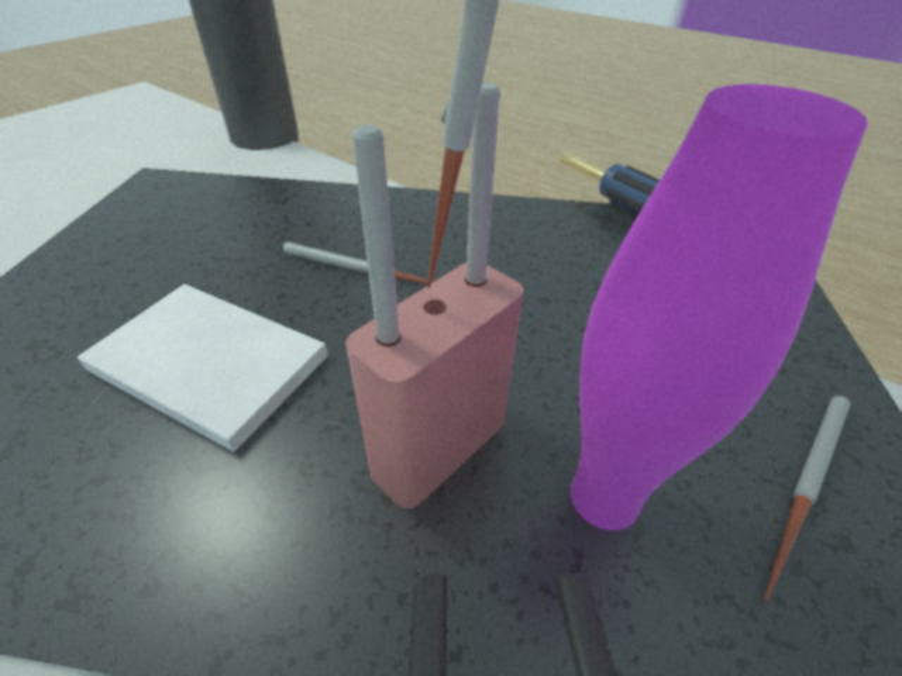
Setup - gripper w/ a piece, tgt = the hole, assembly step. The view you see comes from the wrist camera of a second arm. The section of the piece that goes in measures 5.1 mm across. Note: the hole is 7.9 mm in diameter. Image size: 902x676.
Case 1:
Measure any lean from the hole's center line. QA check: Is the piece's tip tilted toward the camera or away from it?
The tip is tilted 3° away from the camera.

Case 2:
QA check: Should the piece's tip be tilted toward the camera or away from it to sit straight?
The tip should be tilted 3° toward the camera.
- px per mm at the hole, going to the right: 3.1
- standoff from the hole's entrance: 7.8 mm

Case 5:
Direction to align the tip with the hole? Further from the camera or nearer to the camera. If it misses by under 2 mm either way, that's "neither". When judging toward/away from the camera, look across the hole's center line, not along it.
neither

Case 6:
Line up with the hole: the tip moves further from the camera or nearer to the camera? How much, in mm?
0.6 mm nearer
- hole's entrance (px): (435, 307)
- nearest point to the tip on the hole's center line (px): (434, 288)
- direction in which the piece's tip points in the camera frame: [-0.16, 0.68, 0.71]

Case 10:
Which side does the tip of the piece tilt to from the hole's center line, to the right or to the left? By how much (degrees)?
9 deg left

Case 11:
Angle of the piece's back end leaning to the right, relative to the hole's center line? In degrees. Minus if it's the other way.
9
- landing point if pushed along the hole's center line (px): (429, 306)
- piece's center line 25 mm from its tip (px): (441, 221)
